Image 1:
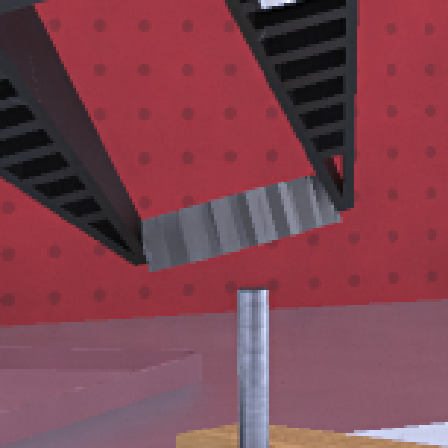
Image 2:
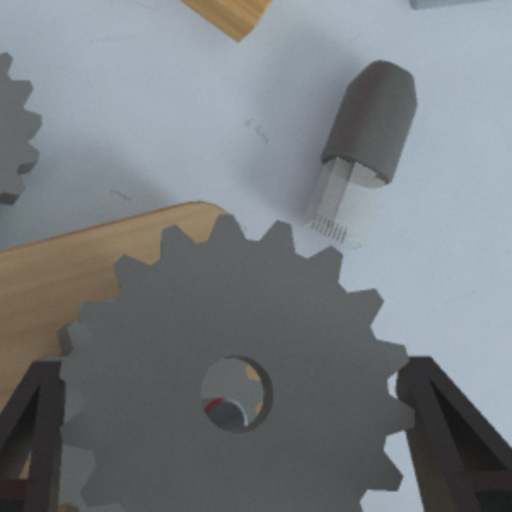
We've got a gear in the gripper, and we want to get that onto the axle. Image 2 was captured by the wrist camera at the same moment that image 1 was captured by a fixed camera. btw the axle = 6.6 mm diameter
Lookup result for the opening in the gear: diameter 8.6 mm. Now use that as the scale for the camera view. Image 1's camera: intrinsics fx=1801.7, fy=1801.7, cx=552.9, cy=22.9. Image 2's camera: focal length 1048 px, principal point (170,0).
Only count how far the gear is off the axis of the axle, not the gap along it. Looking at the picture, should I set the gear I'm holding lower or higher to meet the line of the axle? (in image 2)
lower
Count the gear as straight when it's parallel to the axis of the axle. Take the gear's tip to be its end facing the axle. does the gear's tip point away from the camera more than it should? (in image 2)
yes
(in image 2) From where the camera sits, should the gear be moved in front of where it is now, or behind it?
behind
